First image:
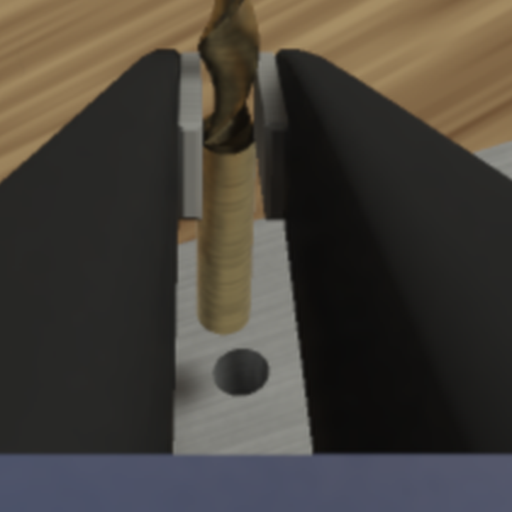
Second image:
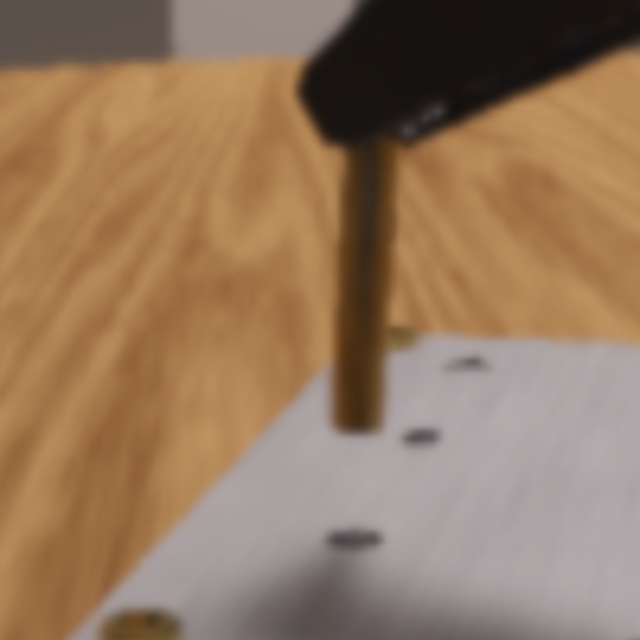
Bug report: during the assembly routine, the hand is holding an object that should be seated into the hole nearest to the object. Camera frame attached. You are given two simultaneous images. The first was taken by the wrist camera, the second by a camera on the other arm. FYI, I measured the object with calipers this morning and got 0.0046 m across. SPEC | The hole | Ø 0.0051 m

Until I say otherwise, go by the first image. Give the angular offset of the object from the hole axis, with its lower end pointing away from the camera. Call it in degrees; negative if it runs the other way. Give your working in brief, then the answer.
Lower end at [223, 315]
30 mm back along its center line: [227, 78]
If it were straight, that would be at [182, 72]
The difference has a component of 11.2 px closer to the camera
At about 9.74 px/mm, that's 11.2 / 9.74 = 1.1 mm
Its tail end leans asin(1.1 / 30) = 2° that way, so its lower end points farther from the camera
Answer: 2
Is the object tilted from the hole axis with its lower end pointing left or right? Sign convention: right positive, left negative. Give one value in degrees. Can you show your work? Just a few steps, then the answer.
Lower end at [223, 315]
30 mm back along its center line: [227, 78]
If it were straight, that would be at [182, 72]
The difference has a component of 43.9 px right
At about 13.56 px/mm, that's 43.9 / 13.56 = 3.2 mm
Its tail end leans asin(3.2 / 30) = 6° that way, so its lower end points left
Answer: -6
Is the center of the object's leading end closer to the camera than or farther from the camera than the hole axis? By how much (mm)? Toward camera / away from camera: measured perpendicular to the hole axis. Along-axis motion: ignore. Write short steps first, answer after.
The first image: lower end at [223, 315], hole at [241, 372]
The second image: lower end at [356, 432], hole at [354, 539]
Let g be the gap along the axis, d the offset away from the first image's camera, and s the offset to the right in the first image
s ≈ -0.7 mm
In the first image it looks 4.9 mm out along the axis: 0.57 g + 0.82 d = 4.9
In the second image it looks 8.7 mm out along the axis: 0.95 g + 0.13 d + 0.3 s = 8.7
Solving: g = 9.5 mm, d = -0.6 mm
Answer: closer, 0.6 mm
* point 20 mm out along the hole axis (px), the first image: [218, 230]
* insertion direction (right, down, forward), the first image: [0.11, 0.71, 0.70]
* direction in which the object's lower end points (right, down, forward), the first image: [0.00, 0.69, 0.72]
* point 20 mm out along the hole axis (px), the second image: [348, 304]
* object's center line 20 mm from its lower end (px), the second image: [369, 186]
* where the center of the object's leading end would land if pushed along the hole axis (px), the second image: [358, 542]
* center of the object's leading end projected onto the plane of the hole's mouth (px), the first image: [234, 379]
